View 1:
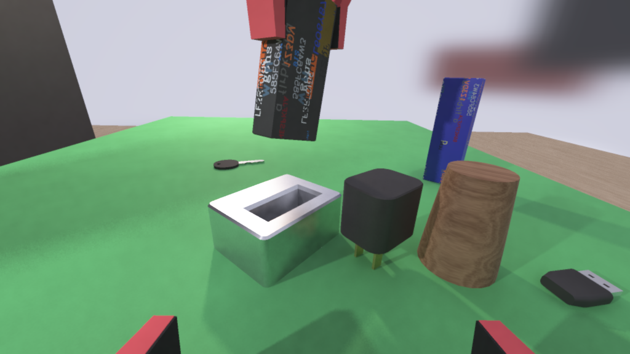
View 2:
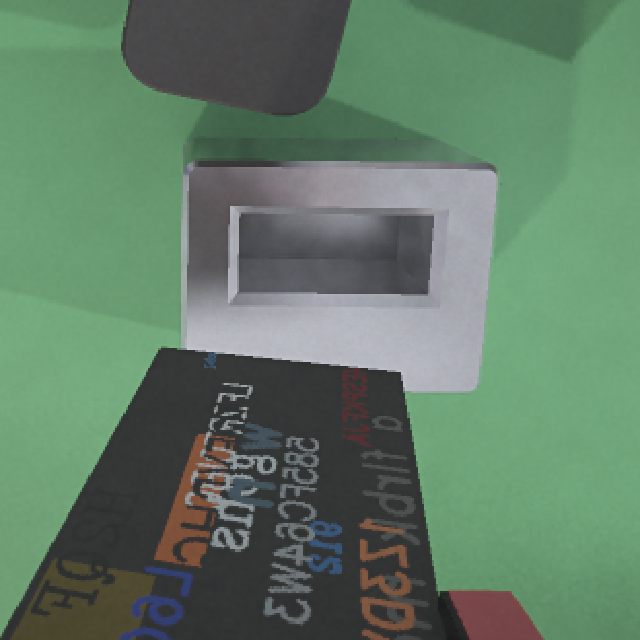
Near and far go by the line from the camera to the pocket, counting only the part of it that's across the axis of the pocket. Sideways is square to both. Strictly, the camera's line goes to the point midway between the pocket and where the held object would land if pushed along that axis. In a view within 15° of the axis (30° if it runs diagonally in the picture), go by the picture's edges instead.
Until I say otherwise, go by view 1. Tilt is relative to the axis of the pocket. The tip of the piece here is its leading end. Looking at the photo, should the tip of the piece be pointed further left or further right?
It should be pointed further right.
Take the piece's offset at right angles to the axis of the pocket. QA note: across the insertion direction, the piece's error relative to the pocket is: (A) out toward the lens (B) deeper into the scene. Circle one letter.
B
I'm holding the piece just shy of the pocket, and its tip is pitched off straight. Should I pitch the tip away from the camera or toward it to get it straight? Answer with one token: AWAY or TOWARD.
AWAY
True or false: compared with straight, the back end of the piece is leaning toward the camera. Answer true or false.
false
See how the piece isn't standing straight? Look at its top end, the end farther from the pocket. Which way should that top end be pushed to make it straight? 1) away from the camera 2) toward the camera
2
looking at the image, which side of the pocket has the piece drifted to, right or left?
right
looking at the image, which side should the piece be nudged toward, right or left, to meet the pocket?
left
